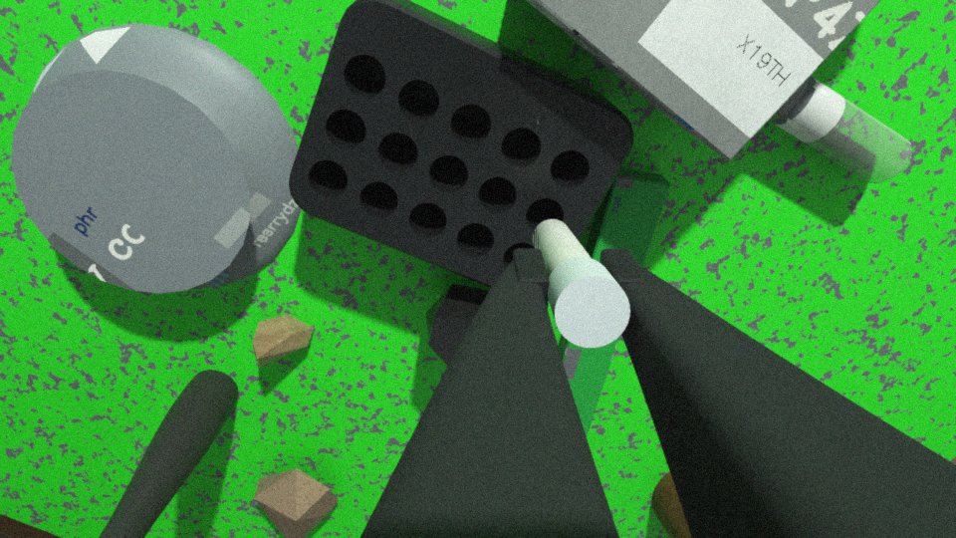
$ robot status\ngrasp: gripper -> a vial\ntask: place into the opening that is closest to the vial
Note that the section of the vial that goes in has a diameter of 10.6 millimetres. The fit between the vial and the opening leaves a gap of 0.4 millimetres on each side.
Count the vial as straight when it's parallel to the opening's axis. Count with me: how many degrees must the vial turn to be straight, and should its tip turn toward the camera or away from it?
12 degrees, toward the camera.
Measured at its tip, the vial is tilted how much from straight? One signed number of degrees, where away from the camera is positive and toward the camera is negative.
+12°
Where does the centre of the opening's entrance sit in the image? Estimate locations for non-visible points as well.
(544, 216)
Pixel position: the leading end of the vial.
(551, 237)
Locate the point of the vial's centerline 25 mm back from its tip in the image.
(562, 257)
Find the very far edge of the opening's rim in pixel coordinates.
(549, 232)
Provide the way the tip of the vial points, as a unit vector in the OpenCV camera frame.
[0.03, -0.24, 0.97]
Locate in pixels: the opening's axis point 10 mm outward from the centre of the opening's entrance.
(548, 228)
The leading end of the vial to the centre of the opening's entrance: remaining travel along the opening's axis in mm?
16.3 mm
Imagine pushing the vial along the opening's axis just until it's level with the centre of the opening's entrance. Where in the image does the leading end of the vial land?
(544, 216)
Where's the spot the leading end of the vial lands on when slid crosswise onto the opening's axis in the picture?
(551, 237)
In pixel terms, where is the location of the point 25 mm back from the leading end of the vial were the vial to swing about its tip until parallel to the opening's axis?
(564, 278)
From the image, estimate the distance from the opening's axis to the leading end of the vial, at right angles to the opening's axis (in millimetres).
0.1
